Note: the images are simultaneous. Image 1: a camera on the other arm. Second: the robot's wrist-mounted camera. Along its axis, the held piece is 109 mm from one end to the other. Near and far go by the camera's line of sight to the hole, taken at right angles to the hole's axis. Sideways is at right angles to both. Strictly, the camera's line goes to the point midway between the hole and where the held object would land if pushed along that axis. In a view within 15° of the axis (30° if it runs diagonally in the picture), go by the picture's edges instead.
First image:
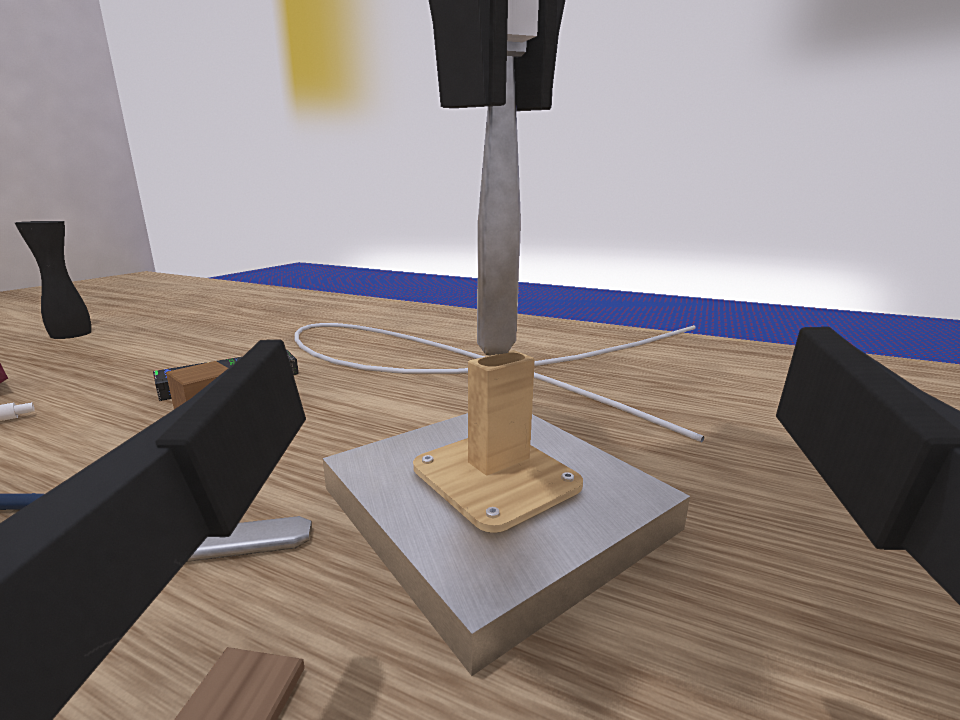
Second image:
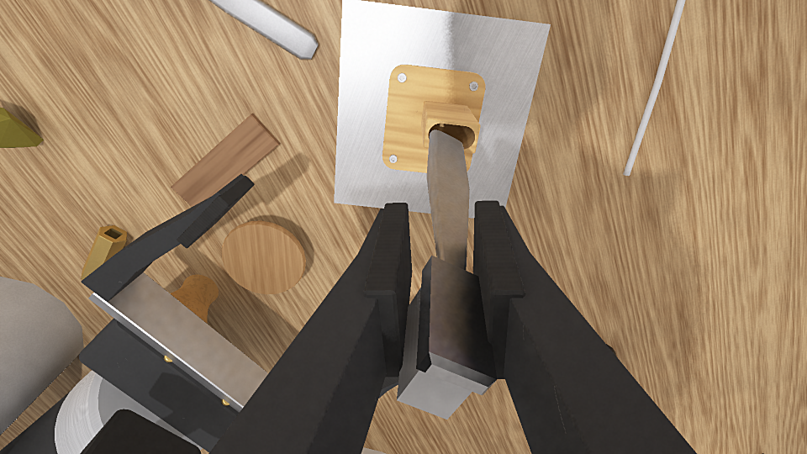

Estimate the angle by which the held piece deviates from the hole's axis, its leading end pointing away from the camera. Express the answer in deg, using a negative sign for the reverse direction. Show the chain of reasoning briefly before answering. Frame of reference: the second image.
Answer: If it were straight, the held piece would be seen about 15° from end-on
It's seen about 18° from end-on
Its rear end leans 18 - 15 = 3° away from the camera, so its leading end points toward the camera
Final answer: -3
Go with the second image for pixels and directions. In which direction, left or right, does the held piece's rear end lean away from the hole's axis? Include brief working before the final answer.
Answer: Leading end at [446, 137]
50 mm back along its center line: [448, 196]
If it were straight, that would be at [461, 186]
The difference has a component of 15.3 px left
At about 3.82 px/mm, that's 15.3 / 3.82 = 4.0 mm
Its rear end leans asin(4.0 / 50) = 5° that way, so its leading end points right
Final answer: left
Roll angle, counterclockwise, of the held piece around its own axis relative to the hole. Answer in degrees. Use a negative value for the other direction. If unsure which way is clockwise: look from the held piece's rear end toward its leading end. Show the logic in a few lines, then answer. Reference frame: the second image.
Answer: Across its leading end, its midline runs from [436, 133] to [455, 142]
Matched to the hole, that would run from [435, 136] to [456, 139]
So it's rolled about 19° clockwise
Final answer: -19
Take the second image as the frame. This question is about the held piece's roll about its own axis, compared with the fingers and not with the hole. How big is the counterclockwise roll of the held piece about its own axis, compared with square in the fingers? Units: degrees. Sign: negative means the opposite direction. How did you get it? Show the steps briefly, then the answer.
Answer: Across its leading end, its midline runs from [436, 133] to [455, 142]
Square in the fingers, that would run from [435, 138] to [456, 137]
So it's rolled about 29° clockwise
Final answer: -29
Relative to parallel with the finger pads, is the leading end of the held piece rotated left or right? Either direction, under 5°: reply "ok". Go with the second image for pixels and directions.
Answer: ok
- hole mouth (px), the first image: [501, 359]
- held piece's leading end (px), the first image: [496, 352]
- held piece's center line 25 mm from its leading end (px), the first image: [498, 278]
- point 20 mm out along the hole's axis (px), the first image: [503, 300]
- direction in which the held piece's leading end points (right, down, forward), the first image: [-0.01, 0.91, 0.41]
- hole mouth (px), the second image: [451, 136]
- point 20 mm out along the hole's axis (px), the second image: [457, 151]
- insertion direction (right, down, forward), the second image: [0.02, -0.44, 0.90]
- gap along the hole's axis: 2.7 mm
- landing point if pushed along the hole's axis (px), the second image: [445, 135]
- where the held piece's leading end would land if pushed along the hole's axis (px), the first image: [496, 360]
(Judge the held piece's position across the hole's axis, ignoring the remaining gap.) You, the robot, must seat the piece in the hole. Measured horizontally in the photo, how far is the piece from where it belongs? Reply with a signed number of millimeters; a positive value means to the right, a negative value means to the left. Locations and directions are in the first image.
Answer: -1.8 mm
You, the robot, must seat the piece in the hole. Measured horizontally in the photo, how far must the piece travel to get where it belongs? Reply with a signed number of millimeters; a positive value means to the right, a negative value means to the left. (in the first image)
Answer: +1.8 mm
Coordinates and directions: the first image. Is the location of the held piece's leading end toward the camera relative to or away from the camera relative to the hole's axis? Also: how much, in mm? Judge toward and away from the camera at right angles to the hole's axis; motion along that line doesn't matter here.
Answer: 1.5 mm toward
